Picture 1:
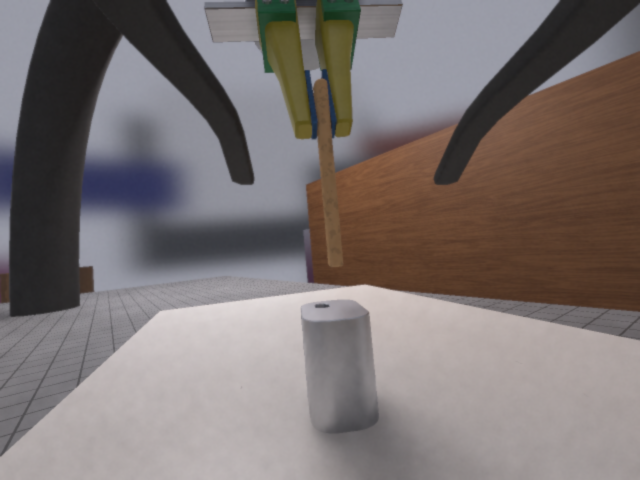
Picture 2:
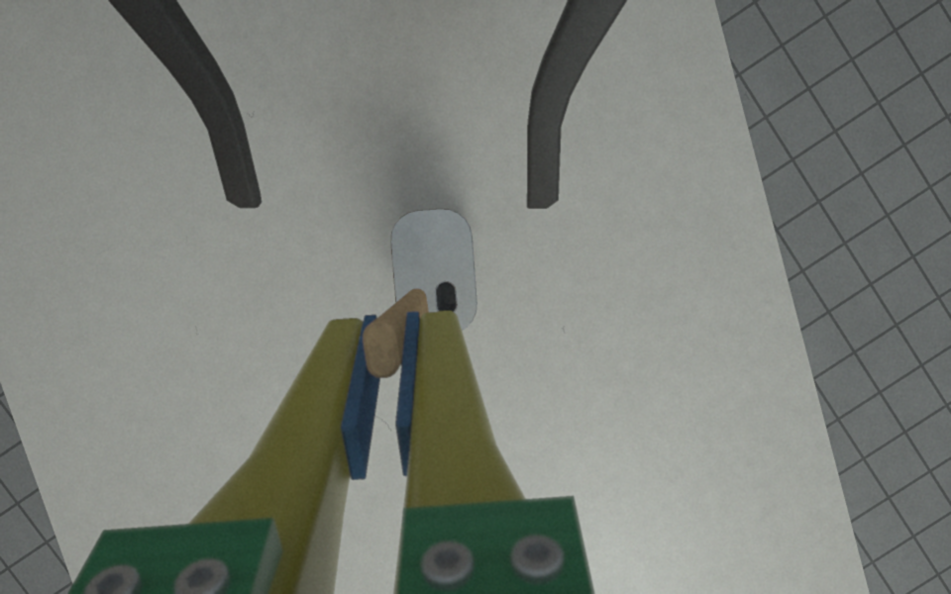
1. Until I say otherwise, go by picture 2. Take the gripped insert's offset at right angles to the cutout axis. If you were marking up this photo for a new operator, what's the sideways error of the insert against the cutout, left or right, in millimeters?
Left, 6.7 mm
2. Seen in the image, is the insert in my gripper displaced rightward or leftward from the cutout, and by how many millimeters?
Leftward, 6.7 mm
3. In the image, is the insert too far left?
Yes
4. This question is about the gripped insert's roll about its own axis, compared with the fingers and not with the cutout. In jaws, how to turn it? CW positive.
+4°
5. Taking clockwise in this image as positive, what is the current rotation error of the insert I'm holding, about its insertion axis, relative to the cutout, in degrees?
-4°
